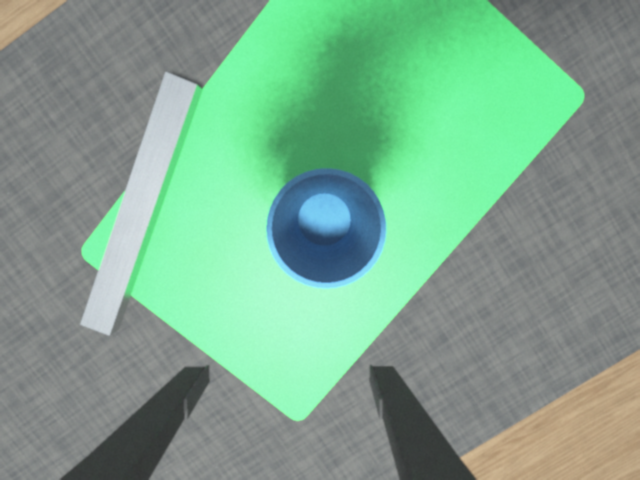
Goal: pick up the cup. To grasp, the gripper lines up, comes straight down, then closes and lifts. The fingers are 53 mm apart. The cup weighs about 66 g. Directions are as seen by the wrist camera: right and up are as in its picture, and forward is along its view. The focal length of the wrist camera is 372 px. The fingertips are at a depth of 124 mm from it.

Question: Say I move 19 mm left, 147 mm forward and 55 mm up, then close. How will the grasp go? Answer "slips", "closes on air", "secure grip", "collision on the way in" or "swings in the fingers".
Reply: secure grip

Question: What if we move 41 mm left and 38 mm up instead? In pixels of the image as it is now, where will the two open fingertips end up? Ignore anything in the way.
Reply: (86, 258) and (245, 257)

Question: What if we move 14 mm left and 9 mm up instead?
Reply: (166, 347) and (325, 346)

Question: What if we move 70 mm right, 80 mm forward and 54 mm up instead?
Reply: (380, 221) and (477, 221)

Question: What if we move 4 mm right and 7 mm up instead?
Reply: (222, 351) and (382, 351)

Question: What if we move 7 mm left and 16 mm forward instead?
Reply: (203, 357) and (345, 357)

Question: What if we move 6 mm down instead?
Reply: (209, 391) and (369, 391)

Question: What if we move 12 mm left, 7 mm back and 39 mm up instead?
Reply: (164, 257) and (332, 257)
